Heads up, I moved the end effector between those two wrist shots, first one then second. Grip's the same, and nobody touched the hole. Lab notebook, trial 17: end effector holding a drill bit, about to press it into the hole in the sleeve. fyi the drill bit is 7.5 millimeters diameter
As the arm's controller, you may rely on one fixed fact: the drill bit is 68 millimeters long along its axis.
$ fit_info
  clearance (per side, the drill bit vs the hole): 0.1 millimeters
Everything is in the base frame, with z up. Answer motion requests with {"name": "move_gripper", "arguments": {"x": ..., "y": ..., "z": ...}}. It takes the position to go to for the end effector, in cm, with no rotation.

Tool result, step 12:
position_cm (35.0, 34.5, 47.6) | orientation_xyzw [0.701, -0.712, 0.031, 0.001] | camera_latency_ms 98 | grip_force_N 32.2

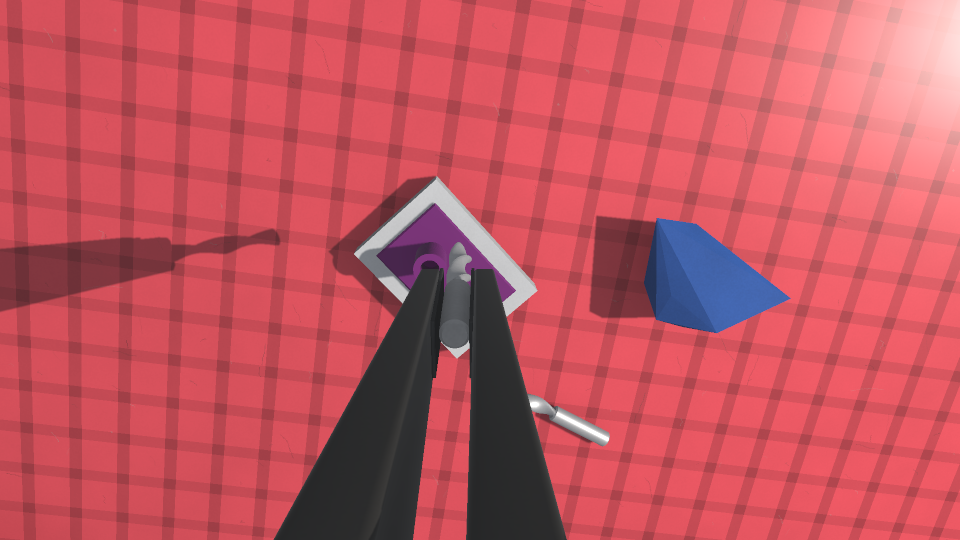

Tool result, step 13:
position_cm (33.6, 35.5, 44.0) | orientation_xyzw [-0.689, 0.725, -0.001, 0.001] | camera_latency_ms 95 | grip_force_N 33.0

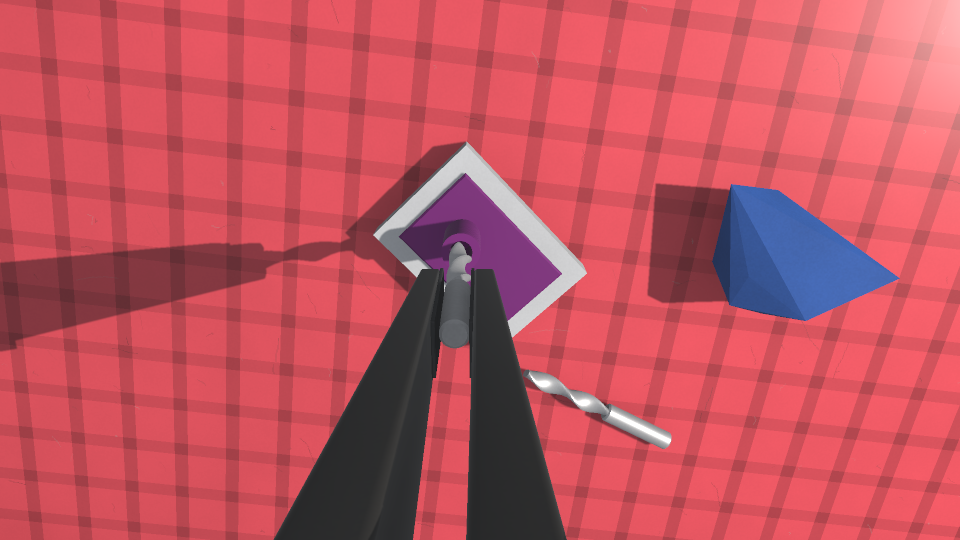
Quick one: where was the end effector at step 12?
(35.0, 34.5, 47.6)

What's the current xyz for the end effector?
(33.6, 35.5, 44.0)

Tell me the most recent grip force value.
33.0 N

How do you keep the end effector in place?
{"name": "move_gripper", "arguments": {"x": 33.6, "y": 35.5, "z": 44.0}}
